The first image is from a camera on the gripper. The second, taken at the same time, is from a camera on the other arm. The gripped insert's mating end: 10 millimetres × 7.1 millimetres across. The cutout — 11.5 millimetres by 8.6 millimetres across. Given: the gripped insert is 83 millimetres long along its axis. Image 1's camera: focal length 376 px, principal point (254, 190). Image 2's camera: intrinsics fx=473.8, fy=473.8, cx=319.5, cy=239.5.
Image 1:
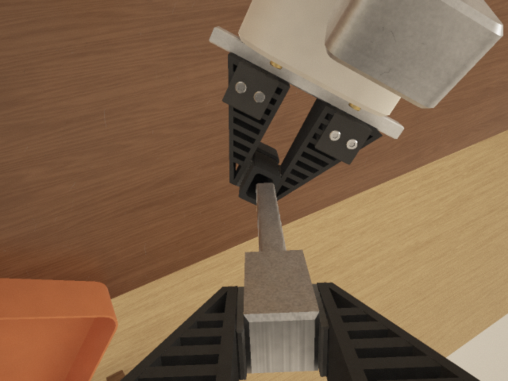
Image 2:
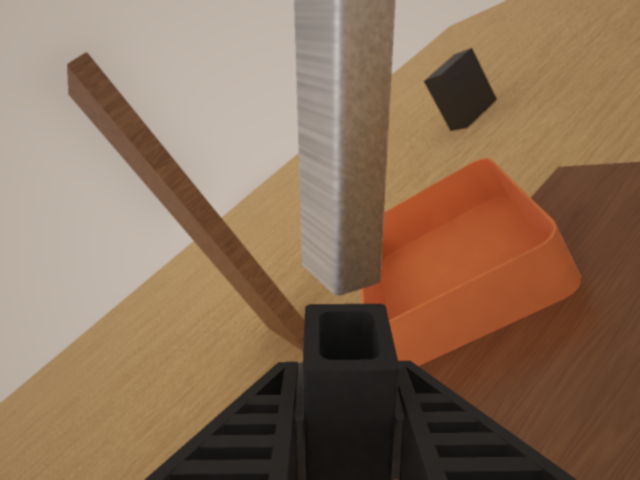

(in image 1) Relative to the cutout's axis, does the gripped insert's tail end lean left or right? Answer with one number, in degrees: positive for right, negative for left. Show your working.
Tip at (265, 194)
50 mm back along its center line: (272, 259)
If it were straight, that would be at (272, 259)
The difference has a component of 0.1 px right
At about 3.7 px/mm, that's 0.1 / 3.7 = 0.0 mm
Its tail end leans asin(0.0 / 50) = 0° that way
So: 0
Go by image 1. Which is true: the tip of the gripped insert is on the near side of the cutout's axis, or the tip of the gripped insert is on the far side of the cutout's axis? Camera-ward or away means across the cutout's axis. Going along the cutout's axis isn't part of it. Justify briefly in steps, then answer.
Image 1: tip at (265, 194), cutout at (259, 187)
Image 2: tip at (339, 273), cutout at (347, 333)
Let g be the gap along the axis, d the offset away from image 1's camera, and s the offset to the right in image 1
s ≈ 2.0 mm
In image 1 it looks 3.0 mm out along the axis: 0.33 g + 0.94 d - 0.02 s = 3.0
In image 2 it looks 7.9 mm out along the axis: 0.8 g + 0.49 d - 0.35 s = 7.9
Solving: g = 11.2 mm, d = -0.7 mm
So: near side
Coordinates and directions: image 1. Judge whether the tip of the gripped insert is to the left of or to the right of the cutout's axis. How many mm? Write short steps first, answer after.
Tip at (265, 194), cutout at (259, 187)
Gap along the axis ≈ 11.2 mm
Pushed straight in, it lands at (264, 185)
Its miss has a component of 4.8 px right
Scale that way ≈ 2.36 px/mm
Offset = 4.8 / 2.36 = 2.0 mm
So: right, 2.0 mm
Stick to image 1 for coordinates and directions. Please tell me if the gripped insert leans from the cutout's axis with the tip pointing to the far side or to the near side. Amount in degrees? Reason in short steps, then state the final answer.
If it were straight, the gripped insert would be seen about 21° from end-on
It's seen about 20° from end-on
Its tail end leans 21 - 20 = 1° to the near side, so its tip points to the far side
So: far side, 1°
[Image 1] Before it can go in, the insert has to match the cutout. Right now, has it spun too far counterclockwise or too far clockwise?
counterclockwise
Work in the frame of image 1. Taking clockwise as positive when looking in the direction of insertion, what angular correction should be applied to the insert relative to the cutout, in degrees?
29°
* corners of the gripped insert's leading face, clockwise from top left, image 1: (255, 183), (274, 182), (274, 206), (256, 207)
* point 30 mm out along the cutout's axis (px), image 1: (261, 216)
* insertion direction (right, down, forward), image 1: [-0.01, -0.34, 0.94]
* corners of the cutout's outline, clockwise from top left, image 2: (318, 311), (373, 311), (381, 359), (318, 360)
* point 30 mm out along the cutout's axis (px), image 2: (351, 129)
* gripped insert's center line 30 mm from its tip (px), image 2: (342, 26)
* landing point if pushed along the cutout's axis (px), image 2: (339, 341)
